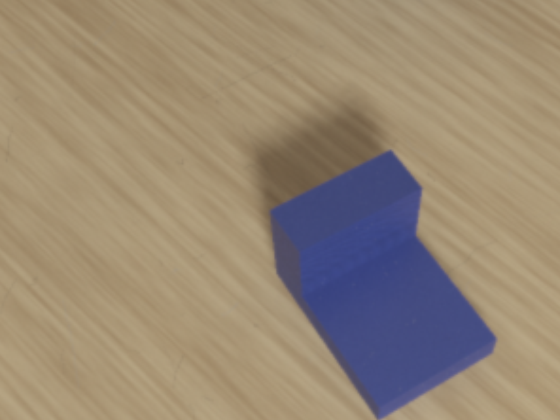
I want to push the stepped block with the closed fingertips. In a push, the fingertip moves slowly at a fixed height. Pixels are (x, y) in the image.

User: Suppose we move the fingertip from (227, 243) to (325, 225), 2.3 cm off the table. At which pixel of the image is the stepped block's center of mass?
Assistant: (367, 271)

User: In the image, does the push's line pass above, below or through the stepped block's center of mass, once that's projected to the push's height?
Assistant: Above it

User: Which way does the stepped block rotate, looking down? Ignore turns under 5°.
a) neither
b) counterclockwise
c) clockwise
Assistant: c
